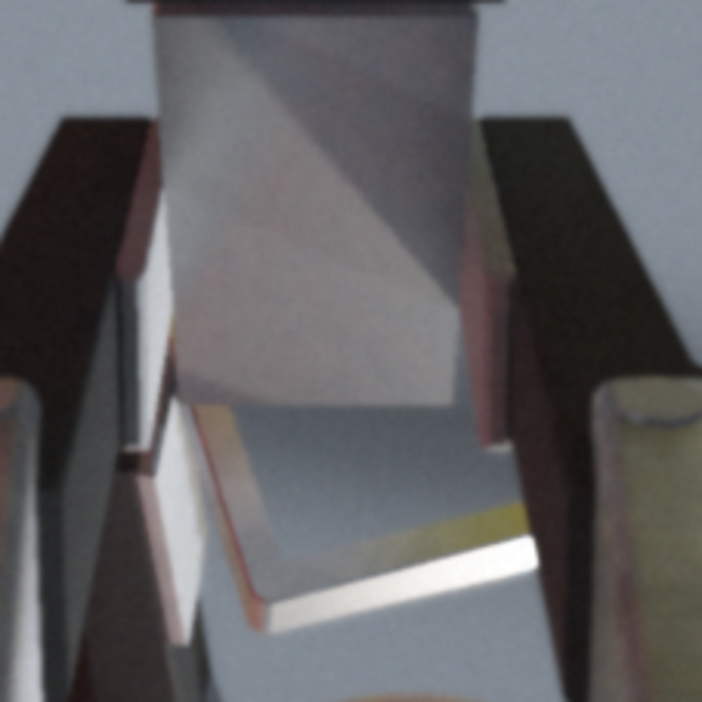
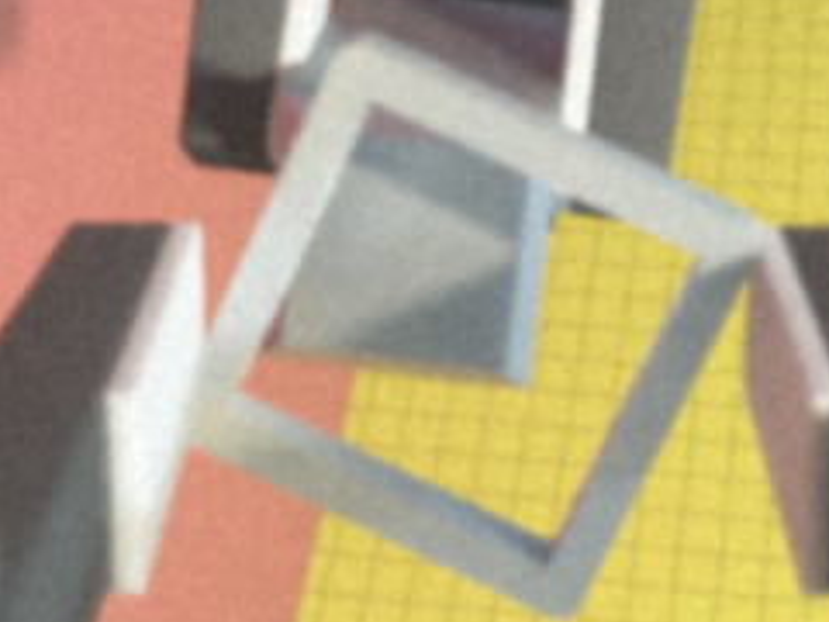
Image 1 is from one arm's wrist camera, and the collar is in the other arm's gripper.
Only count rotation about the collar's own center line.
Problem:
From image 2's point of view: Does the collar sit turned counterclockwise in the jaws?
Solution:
No
